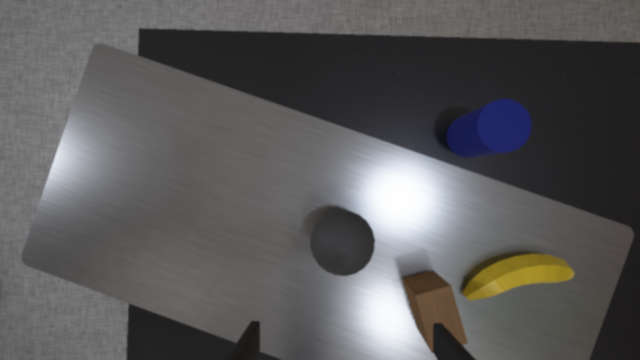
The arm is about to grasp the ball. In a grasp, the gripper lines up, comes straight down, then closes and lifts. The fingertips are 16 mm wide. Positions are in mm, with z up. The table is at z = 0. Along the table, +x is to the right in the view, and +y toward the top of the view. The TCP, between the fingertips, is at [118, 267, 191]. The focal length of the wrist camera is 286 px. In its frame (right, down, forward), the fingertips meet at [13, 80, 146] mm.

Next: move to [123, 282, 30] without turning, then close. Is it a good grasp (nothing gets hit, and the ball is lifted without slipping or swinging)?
Yes.

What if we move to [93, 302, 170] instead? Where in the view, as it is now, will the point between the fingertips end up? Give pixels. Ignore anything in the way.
[300, 257]

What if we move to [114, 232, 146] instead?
[335, 351]

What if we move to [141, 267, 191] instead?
[390, 338]
